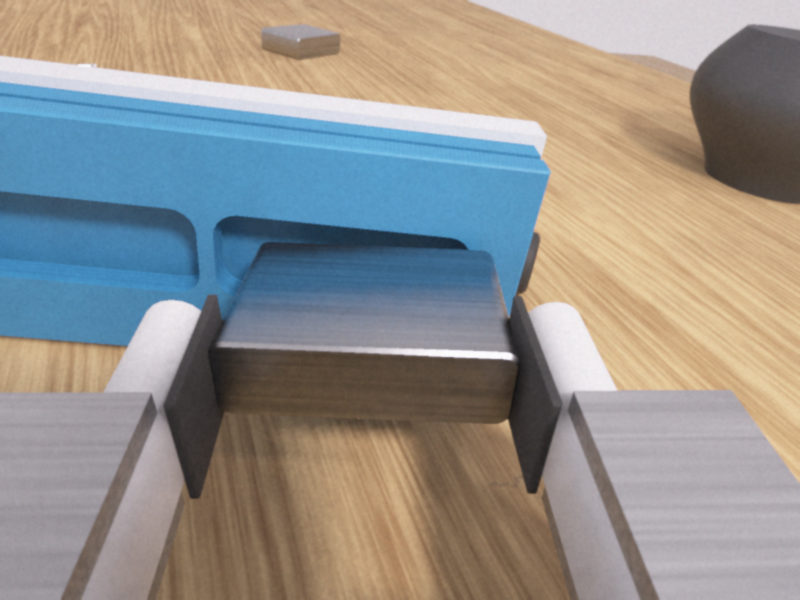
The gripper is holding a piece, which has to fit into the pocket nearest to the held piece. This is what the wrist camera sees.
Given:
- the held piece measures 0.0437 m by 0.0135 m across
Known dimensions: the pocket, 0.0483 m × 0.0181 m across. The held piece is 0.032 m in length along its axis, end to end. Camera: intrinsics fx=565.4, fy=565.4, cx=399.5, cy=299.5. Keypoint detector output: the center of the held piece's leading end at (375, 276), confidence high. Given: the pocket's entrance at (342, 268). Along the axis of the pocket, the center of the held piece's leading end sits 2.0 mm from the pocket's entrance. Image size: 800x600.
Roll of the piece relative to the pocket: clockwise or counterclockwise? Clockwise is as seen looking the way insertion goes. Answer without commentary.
Counterclockwise
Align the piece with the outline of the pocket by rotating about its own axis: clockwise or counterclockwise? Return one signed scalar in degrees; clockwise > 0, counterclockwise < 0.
5
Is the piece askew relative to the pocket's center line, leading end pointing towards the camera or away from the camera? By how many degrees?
2° away
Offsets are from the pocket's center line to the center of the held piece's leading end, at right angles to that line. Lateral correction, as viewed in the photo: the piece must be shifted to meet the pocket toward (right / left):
Left
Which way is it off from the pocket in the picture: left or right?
Right
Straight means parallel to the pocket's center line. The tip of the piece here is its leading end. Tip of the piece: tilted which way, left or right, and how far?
2° to the right
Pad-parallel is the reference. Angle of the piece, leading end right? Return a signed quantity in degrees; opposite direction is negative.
4
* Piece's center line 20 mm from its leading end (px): (369, 339)
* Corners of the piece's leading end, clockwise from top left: (260, 242), (491, 252), (484, 308), (266, 299)
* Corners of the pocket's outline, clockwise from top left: (211, 212), (475, 240), (457, 317), (216, 295)
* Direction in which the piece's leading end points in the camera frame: [0.02, -0.53, 0.84]
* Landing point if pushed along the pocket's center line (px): (375, 271)
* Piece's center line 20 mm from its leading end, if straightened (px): (373, 342)
